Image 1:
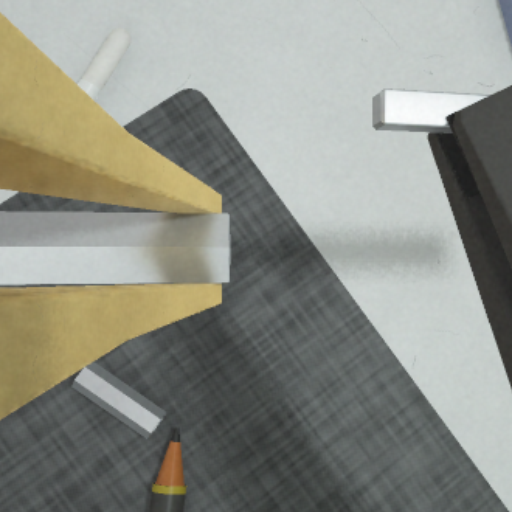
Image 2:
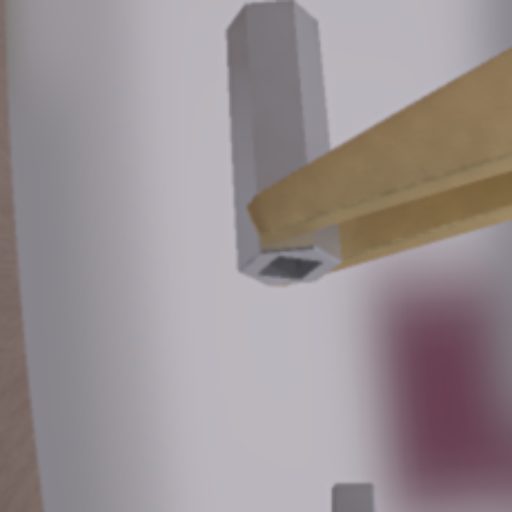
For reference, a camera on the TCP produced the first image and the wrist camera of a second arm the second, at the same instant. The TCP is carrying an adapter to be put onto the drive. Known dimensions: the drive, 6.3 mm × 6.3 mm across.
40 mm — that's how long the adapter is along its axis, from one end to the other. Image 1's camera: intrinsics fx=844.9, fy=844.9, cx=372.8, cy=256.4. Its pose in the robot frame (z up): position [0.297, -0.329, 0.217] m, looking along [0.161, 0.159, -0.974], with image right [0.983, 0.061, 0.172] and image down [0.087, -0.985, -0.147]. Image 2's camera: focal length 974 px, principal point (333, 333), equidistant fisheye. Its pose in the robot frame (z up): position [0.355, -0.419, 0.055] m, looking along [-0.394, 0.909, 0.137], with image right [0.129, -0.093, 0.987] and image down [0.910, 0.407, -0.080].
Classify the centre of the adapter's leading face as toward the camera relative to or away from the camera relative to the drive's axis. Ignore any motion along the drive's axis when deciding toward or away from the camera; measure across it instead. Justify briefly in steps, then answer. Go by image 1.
Image 1: leading end at (228, 248), drive at (376, 109)
Image 2: leading end at (289, 268), drive at (353, 485)
Let g be the gap along the axis, d the offset away from image 1's camera, and s the offset downward in image 1
s ≈ 25.2 mm
In image 1 it looks 24.8 mm out along the axis: 0.96 g + 0.28 d - 0.02 s = 24.8
In image 2 it looks -7.8 mm across the axis (right is positive): -0.99 d - 0.11 s = -7.8
Solving: g = 24.9 mm, d = 5.1 mm
So: away
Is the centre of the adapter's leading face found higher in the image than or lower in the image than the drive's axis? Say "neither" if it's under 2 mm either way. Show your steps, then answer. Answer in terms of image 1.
Leading end at (228, 248), drive at (376, 109)
Gap along the axis ≈ 25.0 mm
Pushed straight on, it lands at (365, 249)
Its miss has a component of 140.1 px down in the image
Scale that way ≈ 5.56 px/mm
Offset = 140.1 / 5.56 = 25.2 mm
So: lower
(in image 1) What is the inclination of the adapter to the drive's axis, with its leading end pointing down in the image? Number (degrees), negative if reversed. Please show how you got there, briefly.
Leading end at (228, 248)
30 mm back along its center line: (49, 248)
If it were straight, that would be at (47, 248)
The difference has a component of 1.7 px down in the image
At about 5.93 px/mm, that's 1.7 / 5.93 = 0.3 mm
Its tail end leans asin(0.3 / 30) = 1° that way, so its leading end points up in the image
So: -1
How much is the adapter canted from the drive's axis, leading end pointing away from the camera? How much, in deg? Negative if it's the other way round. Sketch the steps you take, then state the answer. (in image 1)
If it were straight, the adapter would be seen about 84° from end-on
It's seen about 88° from end-on
Its tail end leans 88 - 84 = 4° away from the camera, so its leading end points toward the camera
So: -4
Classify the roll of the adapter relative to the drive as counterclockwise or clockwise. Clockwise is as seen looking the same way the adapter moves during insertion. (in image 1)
counterclockwise
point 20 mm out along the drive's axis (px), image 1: (263, 103)
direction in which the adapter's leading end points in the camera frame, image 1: [0.98, 0.00, 0.21]
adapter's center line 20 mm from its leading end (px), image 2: (279, 137)
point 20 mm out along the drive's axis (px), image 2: (350, 357)
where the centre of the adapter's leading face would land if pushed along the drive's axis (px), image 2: (290, 455)
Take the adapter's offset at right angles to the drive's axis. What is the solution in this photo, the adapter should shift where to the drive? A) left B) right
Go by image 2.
B
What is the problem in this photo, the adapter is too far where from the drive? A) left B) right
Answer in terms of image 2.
A
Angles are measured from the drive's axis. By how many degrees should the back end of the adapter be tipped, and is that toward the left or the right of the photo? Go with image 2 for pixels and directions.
4°, toward the right.
